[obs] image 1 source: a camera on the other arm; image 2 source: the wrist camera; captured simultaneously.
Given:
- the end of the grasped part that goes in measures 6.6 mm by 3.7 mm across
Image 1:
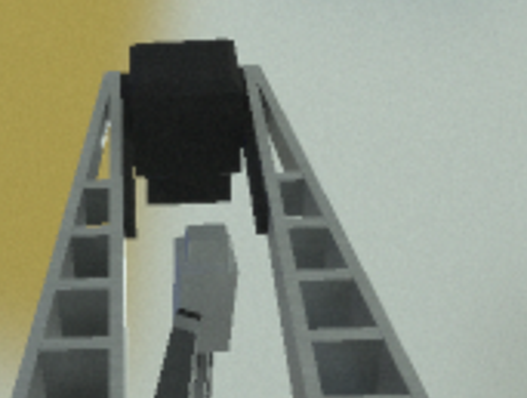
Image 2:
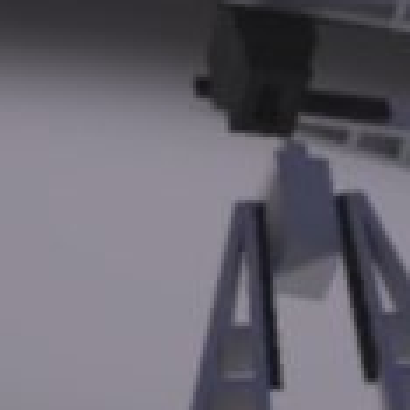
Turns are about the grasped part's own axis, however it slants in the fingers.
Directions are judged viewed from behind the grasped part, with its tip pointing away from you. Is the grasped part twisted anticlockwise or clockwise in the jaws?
clockwise

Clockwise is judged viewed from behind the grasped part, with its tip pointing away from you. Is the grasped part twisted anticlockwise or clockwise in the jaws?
clockwise
